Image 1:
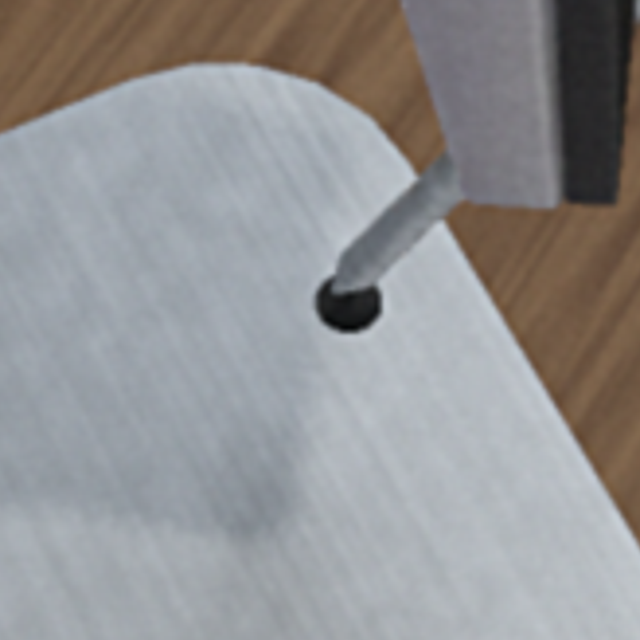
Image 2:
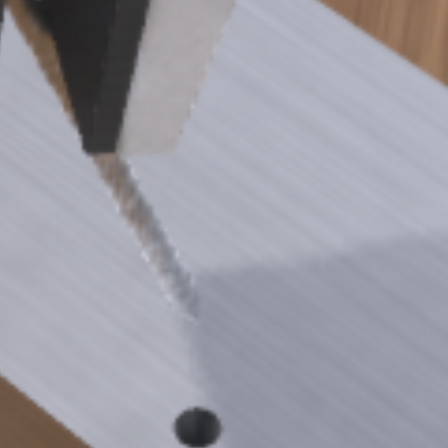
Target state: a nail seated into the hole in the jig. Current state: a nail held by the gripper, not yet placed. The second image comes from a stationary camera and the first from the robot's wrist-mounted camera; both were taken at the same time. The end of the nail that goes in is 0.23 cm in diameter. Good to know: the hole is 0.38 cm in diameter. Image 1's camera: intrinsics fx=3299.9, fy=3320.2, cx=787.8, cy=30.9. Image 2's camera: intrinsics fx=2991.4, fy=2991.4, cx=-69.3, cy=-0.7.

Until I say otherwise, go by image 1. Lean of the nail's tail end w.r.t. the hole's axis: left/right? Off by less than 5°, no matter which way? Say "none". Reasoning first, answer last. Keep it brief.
Tip at (334, 290)
10 mm back along its center line: (407, 219)
If it were straight, that would be at (346, 198)
The difference has a component of 63.5 px right
At about 20.34 px/mm, that's 63.5 / 20.34 = 3.1 mm
Its tail end leans asin(3.1 / 10) = 18° that way, so its tip points left
=> Right
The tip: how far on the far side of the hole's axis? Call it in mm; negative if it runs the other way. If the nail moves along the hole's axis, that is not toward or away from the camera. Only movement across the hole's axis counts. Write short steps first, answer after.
Image 1: tip at (334, 290), hole at (348, 302)
Image 2: tip at (198, 323), hole at (197, 428)
Let g be the gap along the axis, d the offset away from image 1's camera, and s the offset to the right in image 1
s ≈ -0.8 mm
In image 1 it looks 0.6 mm out along the axis: 0.45 g + 0.89 d = 0.6
In image 2 it looks 8.0 mm out along the axis: 0.54 g - 0.81 d - 0.25 s = 8.0
Solving: g = 8.8 mm, d = -3.8 mm
=> -3.8
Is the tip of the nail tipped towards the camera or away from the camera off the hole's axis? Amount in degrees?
Away, 3°
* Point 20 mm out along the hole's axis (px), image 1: (372, 121)
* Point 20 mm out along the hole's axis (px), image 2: (205, 281)
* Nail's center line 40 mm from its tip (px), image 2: (29, 15)
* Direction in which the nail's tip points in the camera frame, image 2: [0.35, 0.60, 0.72]
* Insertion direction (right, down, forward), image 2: [0.04, 0.65, 0.76]
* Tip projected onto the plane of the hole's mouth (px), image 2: (195, 386)
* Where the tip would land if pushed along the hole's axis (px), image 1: (326, 363)
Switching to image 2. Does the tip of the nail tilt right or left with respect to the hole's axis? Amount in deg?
Right, 18°
